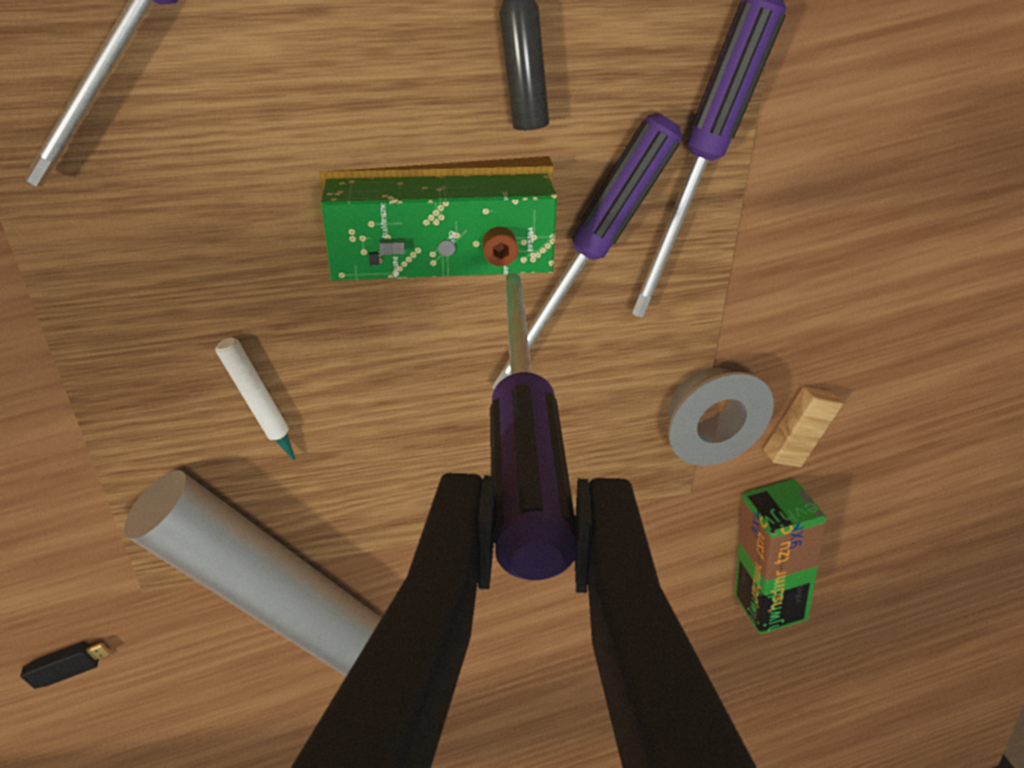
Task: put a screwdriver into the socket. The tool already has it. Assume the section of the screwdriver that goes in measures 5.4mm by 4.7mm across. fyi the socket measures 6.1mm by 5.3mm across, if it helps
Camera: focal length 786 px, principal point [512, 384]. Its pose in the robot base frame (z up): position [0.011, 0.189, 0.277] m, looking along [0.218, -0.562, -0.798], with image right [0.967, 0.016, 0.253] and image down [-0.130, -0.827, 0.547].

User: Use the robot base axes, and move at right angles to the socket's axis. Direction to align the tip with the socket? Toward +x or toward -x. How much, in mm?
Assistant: 1.8 mm -x
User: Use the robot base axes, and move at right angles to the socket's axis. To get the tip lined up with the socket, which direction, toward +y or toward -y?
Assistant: +y
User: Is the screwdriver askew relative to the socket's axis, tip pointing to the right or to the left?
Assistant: Right
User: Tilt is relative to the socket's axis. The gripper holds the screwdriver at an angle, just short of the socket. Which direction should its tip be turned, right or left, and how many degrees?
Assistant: Left, 4 degrees
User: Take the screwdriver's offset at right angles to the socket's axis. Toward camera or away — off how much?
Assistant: 1.9 mm away from the camera.
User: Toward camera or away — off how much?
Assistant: 1.9 mm away from the camera.
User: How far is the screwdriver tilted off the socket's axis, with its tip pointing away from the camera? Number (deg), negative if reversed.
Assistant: 4
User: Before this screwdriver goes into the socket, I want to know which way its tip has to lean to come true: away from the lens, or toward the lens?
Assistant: Toward the lens
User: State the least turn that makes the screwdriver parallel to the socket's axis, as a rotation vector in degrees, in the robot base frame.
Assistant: [3, 5, 0]
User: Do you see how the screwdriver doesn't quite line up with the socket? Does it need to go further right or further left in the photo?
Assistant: It needs to go further left.
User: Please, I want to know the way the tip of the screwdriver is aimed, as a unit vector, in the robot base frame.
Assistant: [0.22, -0.06, -0.97]
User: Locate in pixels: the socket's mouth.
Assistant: [501, 251]
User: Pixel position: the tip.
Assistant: [513, 279]
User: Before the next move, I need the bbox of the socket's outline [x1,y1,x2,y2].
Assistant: [493, 243, 509, 259]
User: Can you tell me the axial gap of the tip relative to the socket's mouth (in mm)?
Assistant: 18.4
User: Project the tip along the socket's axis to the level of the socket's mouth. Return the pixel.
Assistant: [506, 255]
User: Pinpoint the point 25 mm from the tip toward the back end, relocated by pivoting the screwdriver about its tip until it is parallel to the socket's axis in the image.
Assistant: [522, 317]
